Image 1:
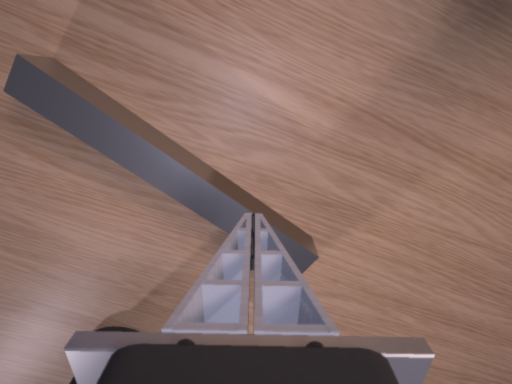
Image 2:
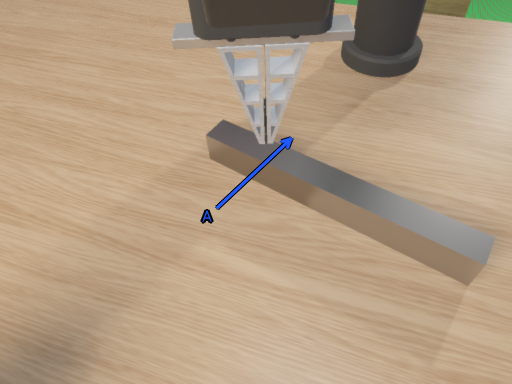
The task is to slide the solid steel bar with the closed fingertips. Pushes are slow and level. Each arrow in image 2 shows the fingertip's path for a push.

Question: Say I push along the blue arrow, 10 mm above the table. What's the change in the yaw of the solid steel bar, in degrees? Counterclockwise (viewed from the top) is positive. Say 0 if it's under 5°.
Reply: -28

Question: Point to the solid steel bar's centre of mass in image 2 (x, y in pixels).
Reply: [329, 191]
